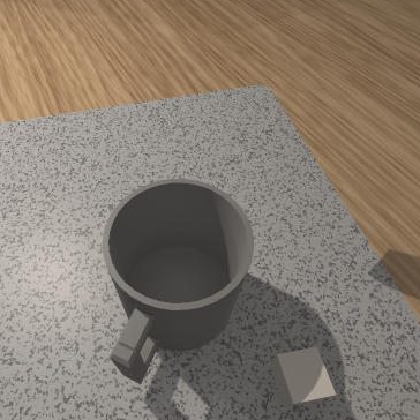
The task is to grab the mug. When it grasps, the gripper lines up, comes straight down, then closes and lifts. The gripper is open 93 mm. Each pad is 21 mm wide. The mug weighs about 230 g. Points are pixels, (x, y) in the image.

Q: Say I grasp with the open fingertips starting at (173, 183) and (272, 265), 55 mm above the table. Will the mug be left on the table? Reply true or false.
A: true
